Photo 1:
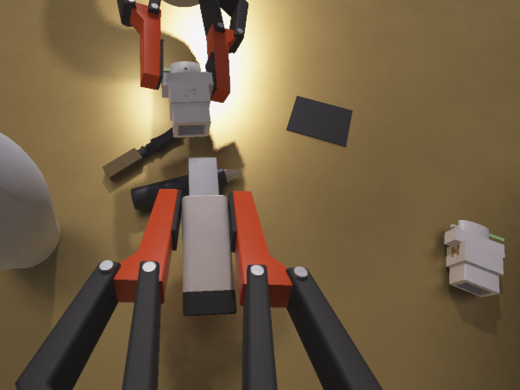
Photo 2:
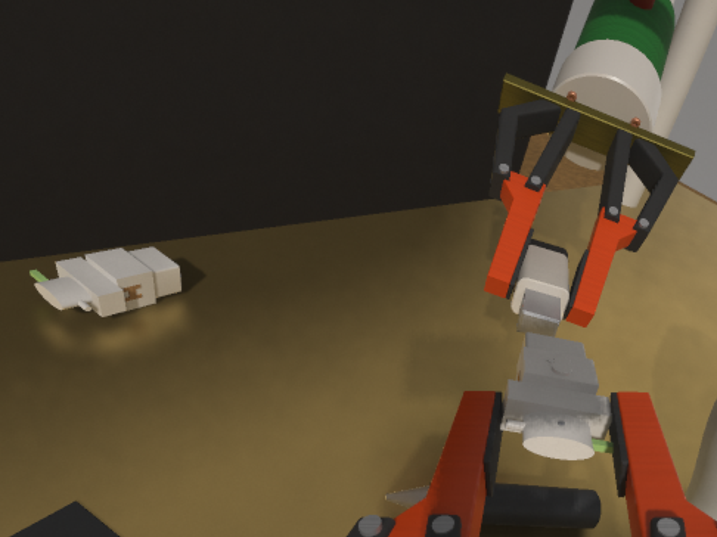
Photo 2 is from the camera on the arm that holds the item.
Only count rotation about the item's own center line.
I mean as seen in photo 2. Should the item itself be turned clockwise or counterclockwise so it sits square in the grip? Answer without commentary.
Counterclockwise

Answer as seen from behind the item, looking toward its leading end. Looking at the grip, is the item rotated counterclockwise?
No

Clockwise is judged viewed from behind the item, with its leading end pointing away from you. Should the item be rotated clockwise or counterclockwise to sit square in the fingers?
Counterclockwise

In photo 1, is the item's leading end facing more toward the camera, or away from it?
Toward

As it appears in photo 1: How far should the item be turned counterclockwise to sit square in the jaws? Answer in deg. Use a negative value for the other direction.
-14
